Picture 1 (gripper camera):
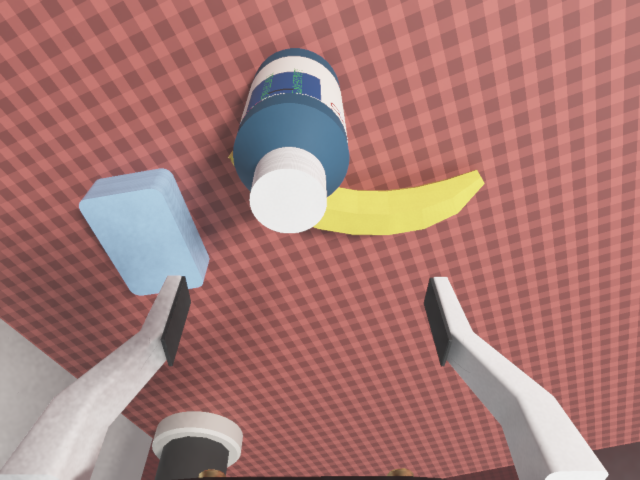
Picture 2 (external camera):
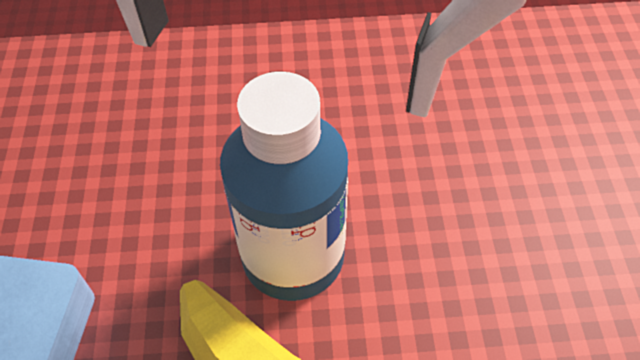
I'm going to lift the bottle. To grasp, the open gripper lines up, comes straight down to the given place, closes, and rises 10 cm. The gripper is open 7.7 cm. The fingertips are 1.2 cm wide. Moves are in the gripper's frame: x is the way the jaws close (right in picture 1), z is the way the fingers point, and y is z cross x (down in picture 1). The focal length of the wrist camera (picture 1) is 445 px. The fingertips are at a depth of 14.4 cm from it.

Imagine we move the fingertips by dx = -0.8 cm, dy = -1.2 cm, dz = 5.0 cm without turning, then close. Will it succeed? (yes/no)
yes

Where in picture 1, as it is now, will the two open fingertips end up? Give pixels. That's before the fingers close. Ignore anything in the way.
(191, 175) and (386, 177)

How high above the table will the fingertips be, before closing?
9.1 cm
